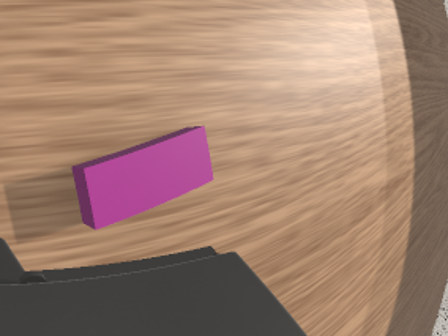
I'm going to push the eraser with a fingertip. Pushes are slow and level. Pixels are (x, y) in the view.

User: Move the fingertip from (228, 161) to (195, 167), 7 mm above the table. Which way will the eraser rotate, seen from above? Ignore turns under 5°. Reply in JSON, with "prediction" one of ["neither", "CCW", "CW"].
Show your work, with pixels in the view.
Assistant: In the view, it goes mostly left.
The center of mass is at (147, 174).
The push's line passes through the center of mass.
Pushing left, through the center of mass, slides it with almost no turn.
Answer: {"prediction": "neither"}
